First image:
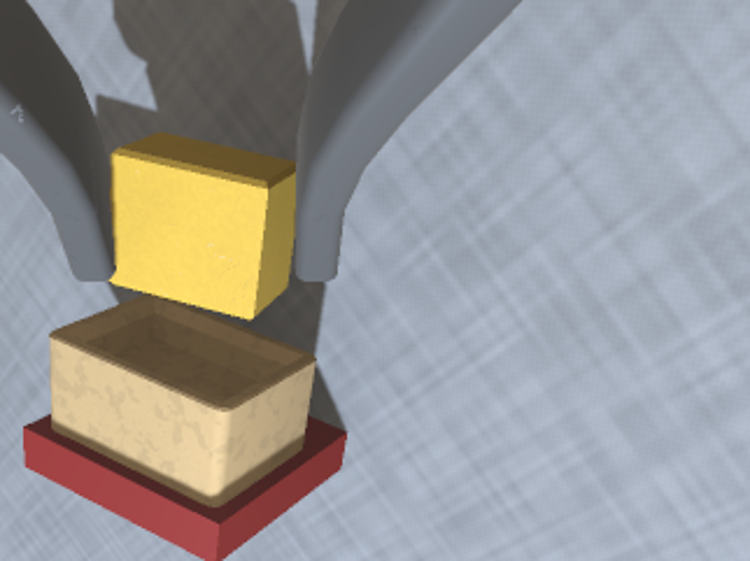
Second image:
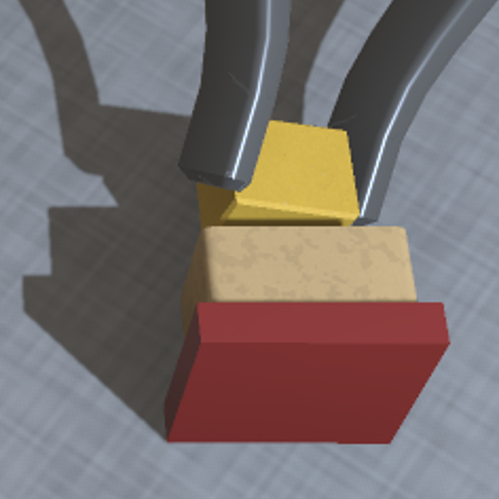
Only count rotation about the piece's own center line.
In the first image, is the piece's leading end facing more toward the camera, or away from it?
Away
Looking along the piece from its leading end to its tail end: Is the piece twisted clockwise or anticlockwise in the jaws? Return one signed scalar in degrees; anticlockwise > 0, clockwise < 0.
20
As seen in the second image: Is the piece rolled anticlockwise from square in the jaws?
Yes
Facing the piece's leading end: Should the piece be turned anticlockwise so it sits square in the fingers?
No
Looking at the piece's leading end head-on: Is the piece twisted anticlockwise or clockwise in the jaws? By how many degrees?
Anticlockwise, 20°
